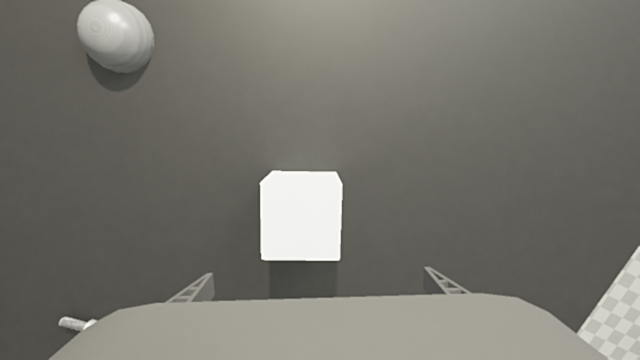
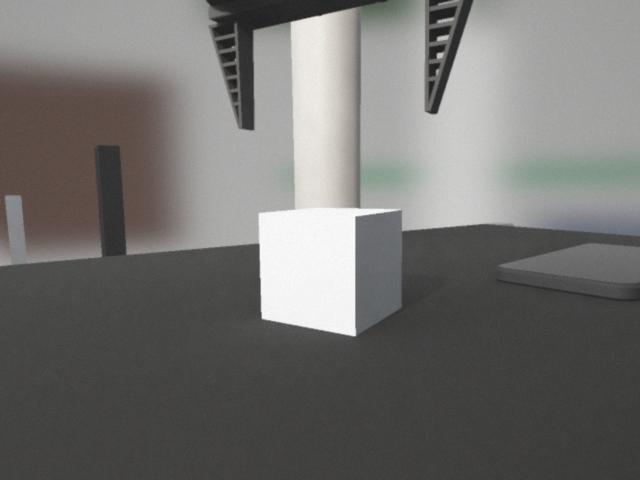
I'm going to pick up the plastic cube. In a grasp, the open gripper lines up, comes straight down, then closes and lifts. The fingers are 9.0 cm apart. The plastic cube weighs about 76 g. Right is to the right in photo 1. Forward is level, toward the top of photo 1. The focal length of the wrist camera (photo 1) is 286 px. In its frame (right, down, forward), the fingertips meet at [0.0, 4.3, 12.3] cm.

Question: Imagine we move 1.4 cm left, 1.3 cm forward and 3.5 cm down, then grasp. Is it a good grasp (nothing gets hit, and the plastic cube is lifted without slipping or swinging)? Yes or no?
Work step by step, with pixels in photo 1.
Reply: Open fingertips: [208, 227] and [374, 223]
Their height above the table: 4.7 cm
Way in: clear.
Between the pads: nothing. They close 0.4 cm short of it.
Answer: No
